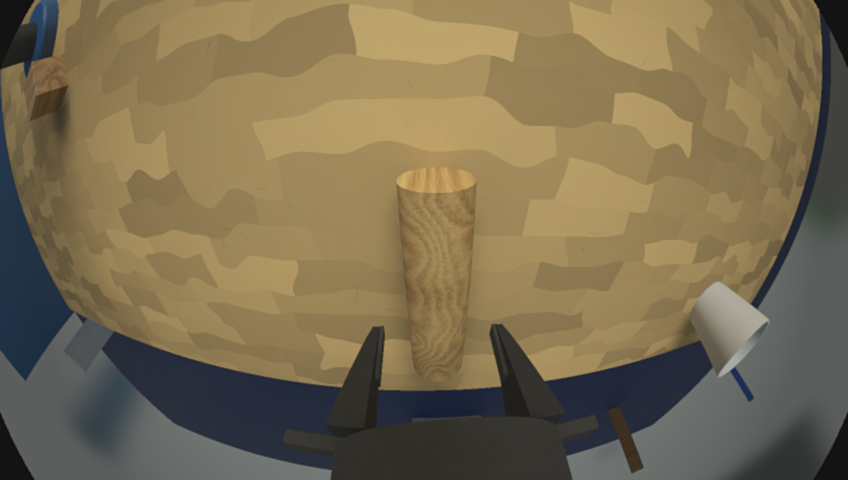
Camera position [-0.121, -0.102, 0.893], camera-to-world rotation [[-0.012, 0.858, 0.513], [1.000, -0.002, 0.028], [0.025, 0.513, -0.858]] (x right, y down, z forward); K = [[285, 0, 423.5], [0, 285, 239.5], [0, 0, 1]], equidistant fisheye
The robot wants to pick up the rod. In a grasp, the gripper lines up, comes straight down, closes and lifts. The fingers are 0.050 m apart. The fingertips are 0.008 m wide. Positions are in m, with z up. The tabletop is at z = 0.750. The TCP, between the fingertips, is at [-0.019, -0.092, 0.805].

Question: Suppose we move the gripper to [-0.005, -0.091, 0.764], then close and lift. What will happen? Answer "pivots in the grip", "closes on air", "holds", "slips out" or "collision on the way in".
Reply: holds

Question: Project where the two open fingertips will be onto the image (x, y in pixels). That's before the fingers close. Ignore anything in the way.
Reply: [393, 294] and [475, 293]

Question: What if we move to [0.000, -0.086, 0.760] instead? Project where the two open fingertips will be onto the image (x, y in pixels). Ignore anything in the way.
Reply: [402, 297] and [480, 295]

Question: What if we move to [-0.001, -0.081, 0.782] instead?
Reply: [409, 320] and [495, 317]

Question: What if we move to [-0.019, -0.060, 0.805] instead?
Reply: [453, 331] and [549, 324]

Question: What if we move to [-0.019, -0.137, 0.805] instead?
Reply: [295, 326] and [395, 330]

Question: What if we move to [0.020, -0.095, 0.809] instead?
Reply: [384, 380] and [473, 378]

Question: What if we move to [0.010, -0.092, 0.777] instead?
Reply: [392, 327] and [473, 326]

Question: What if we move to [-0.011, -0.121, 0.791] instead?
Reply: [335, 318] and [429, 320]

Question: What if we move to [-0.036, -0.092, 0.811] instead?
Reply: [380, 315] and [499, 313]
